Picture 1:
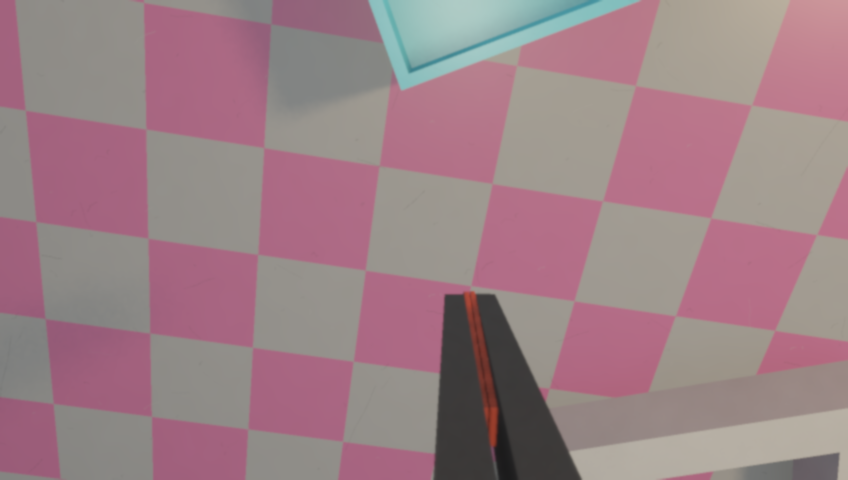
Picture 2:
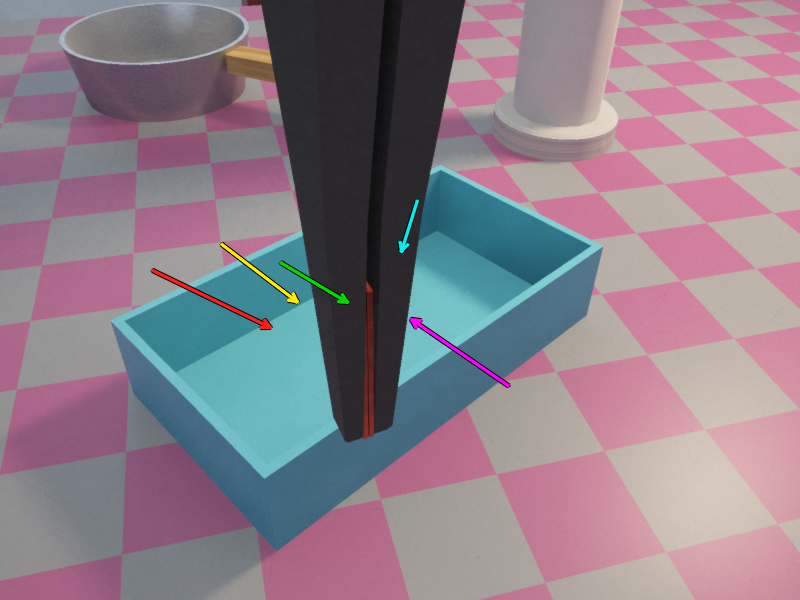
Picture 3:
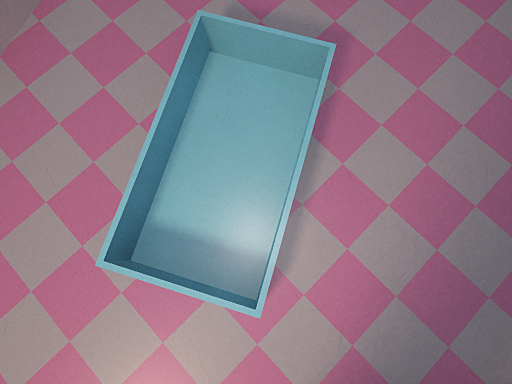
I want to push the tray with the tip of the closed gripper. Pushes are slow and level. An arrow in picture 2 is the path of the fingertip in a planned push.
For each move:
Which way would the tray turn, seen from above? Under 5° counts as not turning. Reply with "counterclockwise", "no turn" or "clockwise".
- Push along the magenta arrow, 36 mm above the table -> no turn
